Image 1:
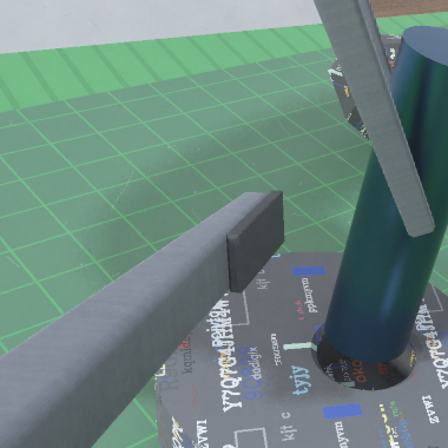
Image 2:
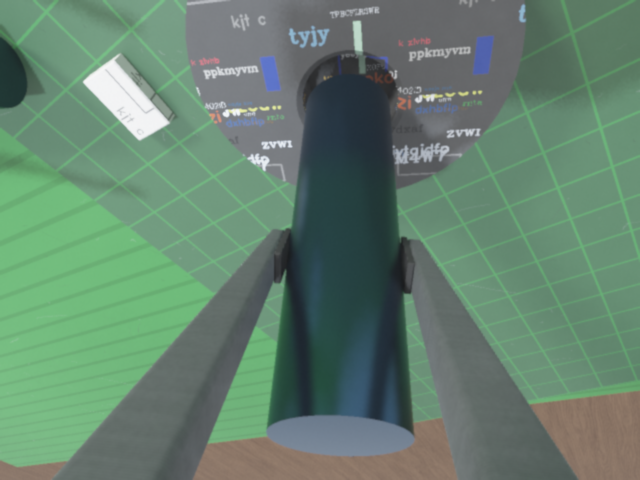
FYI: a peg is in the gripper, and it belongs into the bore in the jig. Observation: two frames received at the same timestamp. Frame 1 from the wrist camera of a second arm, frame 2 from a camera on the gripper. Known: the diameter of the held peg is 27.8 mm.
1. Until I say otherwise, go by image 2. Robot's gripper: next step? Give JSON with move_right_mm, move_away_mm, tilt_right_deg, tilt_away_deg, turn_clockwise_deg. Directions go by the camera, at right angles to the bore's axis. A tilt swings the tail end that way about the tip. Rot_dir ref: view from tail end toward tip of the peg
{"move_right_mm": 0.5, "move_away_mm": 1.3, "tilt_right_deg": -2, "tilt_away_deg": -7, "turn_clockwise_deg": 0}
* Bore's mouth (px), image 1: [367, 349]
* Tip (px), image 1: [366, 333]
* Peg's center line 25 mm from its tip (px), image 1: [384, 273]
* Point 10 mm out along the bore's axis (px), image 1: [371, 327]
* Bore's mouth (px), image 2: [349, 104]
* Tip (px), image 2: [347, 112]
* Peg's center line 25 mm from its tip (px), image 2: [346, 163]
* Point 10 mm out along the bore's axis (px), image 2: [348, 119]
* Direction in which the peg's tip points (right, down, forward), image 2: [0.05, -0.78, 0.62]
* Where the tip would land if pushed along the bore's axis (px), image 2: [348, 101]
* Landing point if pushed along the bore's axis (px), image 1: [363, 350]
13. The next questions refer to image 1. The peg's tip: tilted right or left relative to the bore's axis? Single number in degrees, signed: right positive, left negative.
-6
